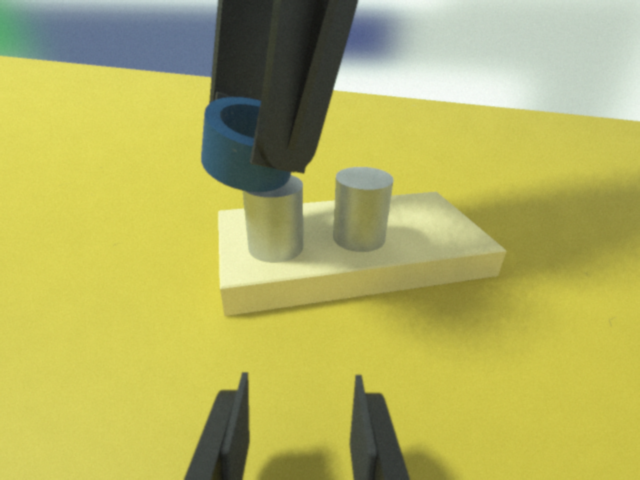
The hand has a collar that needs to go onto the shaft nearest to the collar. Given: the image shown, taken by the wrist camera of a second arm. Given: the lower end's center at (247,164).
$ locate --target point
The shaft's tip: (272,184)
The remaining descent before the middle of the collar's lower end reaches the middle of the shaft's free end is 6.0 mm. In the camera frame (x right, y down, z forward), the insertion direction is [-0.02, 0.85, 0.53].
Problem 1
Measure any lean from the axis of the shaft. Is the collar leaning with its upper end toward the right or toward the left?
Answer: Its upper end is leaning toward the right.

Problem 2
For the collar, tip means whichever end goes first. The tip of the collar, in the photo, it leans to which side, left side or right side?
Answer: left

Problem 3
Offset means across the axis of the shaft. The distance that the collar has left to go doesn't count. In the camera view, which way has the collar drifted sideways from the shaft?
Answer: To the left

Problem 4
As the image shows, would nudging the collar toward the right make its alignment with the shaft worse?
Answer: No

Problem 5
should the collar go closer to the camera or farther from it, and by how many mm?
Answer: closer to the camera, 8.2 mm

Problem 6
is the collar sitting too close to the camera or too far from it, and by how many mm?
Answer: too far from the camera, 8.2 mm

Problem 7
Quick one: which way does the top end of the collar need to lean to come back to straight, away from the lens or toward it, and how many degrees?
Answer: Away from the lens, 13.1°

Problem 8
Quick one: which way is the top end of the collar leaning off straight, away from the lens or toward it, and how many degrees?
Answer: Toward the lens, 13.1°

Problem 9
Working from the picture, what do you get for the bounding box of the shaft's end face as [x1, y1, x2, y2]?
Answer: [242, 172, 303, 197]

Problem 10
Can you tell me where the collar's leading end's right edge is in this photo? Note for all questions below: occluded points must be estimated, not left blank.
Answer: (290,171)

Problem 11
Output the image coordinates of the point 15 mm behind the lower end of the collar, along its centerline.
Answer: (252,133)

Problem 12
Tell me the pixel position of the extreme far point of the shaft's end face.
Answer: (271,172)

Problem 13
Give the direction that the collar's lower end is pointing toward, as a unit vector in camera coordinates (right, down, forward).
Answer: [-0.28, 0.70, 0.66]

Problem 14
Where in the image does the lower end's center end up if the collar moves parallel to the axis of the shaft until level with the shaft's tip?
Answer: (248,177)
